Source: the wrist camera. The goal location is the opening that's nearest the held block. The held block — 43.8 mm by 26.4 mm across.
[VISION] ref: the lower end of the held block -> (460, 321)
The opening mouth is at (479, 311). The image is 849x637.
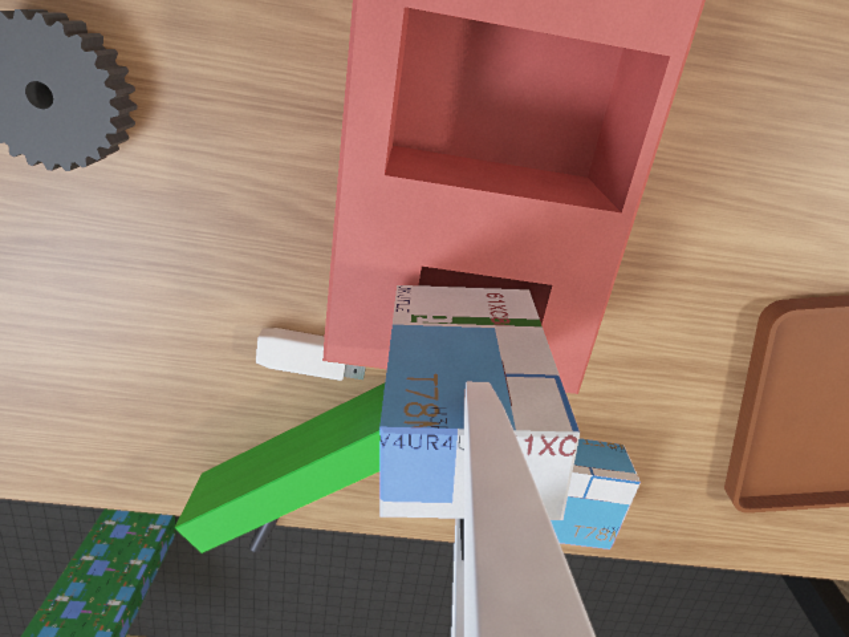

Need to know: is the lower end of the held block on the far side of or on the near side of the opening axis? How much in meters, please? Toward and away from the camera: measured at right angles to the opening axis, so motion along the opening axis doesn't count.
Far side, 0.0018 m
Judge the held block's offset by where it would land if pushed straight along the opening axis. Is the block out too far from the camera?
Yes
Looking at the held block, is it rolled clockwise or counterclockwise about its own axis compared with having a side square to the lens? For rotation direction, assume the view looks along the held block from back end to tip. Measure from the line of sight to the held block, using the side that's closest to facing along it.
Clockwise
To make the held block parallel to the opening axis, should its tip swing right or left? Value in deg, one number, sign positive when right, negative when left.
0
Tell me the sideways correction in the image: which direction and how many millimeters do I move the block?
Right, 7.0 mm
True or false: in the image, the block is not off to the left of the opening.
False
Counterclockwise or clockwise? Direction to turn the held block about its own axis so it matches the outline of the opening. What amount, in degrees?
Clockwise, 7°
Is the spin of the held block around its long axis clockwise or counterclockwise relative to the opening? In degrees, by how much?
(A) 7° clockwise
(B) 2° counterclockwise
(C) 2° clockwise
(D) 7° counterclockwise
D
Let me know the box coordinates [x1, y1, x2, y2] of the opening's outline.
[410, 266, 552, 353]
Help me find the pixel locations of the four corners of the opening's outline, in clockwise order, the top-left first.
(421, 266), (552, 285), (533, 353), (410, 337)
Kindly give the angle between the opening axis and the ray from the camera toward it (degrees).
27°
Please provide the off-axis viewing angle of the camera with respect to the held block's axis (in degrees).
28°
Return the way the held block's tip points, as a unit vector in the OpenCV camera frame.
[-0.02, -0.46, 0.89]
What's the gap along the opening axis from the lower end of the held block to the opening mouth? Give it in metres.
0.0018 m
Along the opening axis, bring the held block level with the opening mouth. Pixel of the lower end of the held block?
(460, 319)
